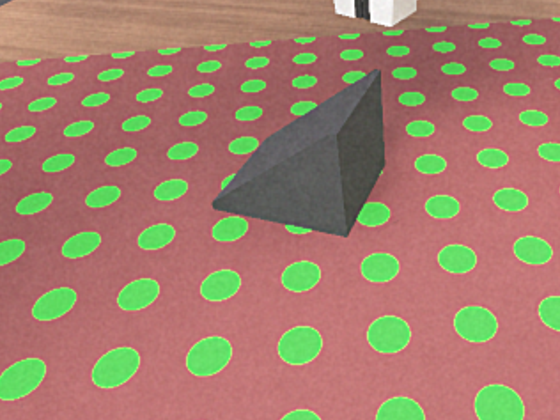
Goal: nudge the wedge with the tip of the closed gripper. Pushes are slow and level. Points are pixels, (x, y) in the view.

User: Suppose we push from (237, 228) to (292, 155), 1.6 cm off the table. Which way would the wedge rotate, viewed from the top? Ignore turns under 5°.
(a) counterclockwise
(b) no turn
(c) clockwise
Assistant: c
